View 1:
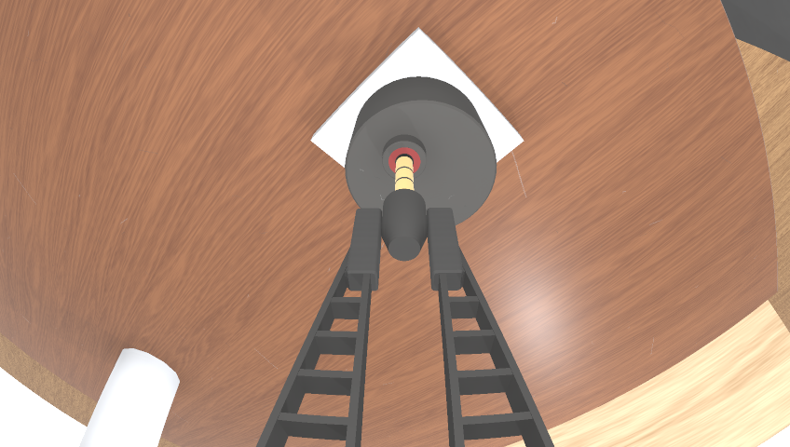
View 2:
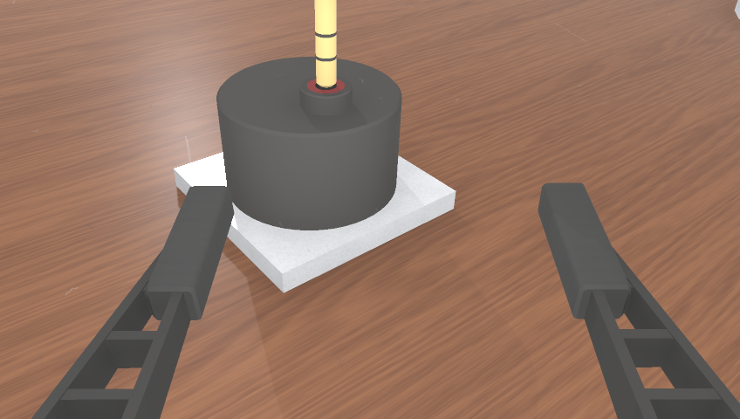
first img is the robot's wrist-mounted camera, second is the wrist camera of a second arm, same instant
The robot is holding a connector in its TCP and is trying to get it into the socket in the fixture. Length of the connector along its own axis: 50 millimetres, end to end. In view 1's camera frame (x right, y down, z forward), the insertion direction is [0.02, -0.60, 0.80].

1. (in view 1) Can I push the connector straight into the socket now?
Yes. It's lined up and straight, so slide it straight in.
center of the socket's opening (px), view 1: (404, 161)
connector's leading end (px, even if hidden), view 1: (404, 162)
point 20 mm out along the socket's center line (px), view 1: (404, 189)
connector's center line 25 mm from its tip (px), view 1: (404, 198)
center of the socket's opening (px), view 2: (325, 85)
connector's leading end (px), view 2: (326, 84)
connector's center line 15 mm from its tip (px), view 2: (325, 38)
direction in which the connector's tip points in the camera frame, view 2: [-0.03, 0.81, 0.58]
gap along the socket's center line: 0.2 mm
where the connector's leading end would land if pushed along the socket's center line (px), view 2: (326, 85)
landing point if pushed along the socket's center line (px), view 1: (404, 162)
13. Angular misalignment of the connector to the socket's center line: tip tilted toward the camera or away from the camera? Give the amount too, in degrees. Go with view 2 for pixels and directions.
0.3° away
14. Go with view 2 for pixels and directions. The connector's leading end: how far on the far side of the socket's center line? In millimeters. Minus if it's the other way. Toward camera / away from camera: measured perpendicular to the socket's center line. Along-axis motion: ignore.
0.3
